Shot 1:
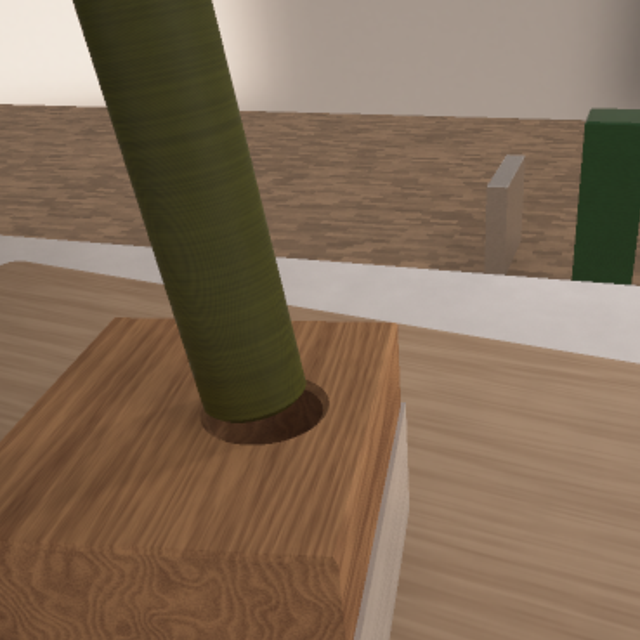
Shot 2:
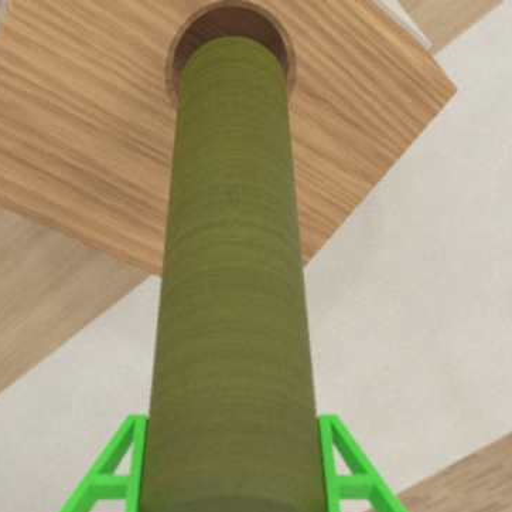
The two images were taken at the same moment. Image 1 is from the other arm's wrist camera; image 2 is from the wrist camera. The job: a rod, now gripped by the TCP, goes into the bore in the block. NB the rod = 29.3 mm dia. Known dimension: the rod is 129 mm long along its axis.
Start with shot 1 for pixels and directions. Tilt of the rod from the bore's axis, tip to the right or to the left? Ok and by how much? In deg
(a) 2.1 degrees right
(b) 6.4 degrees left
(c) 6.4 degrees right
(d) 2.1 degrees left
c

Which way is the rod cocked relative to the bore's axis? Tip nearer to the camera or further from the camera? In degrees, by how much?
nearer, 4.5 degrees

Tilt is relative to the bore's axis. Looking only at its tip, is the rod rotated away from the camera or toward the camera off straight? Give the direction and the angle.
Toward the camera, 4.5°

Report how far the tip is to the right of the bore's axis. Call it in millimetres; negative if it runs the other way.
-2.0
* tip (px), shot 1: (256, 399)
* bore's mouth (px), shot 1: (265, 408)
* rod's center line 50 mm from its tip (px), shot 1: (208, 228)
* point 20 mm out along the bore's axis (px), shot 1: (256, 346)
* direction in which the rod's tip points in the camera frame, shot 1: [0.16, 0.87, 0.47]
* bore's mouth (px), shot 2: (231, 76)
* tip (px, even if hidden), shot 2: (232, 90)
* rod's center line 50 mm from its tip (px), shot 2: (232, 206)
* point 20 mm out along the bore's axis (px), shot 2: (239, 109)
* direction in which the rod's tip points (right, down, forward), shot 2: [0.00, -0.83, 0.56]
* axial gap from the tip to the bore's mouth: 3.6 mm
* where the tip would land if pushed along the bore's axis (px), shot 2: (231, 84)
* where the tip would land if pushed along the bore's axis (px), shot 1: (258, 410)
